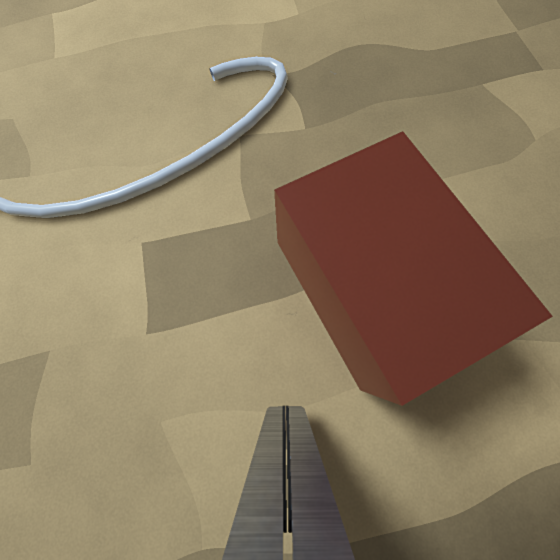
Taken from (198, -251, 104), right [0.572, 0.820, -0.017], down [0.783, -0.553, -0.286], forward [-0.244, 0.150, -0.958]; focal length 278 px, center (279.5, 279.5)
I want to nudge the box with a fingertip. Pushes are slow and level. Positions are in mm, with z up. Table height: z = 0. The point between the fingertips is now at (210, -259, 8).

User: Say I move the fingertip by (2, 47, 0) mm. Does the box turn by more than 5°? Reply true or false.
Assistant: true

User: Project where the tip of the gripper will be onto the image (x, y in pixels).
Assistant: (402, 329)
